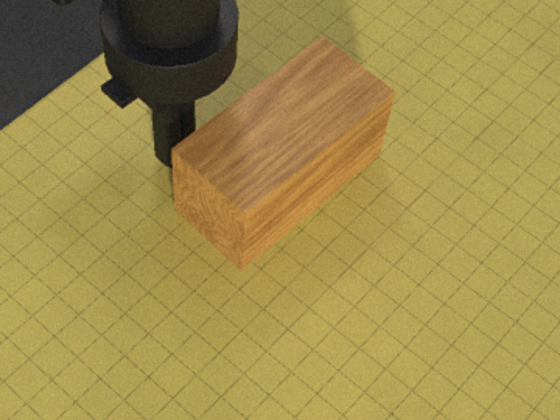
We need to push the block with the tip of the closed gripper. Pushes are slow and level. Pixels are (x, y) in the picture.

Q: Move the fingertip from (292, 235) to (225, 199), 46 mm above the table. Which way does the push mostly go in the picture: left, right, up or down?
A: left

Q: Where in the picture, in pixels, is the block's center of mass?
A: (282, 152)

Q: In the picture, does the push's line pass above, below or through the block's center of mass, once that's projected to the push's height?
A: Below it

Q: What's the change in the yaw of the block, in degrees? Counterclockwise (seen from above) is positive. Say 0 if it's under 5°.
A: -23
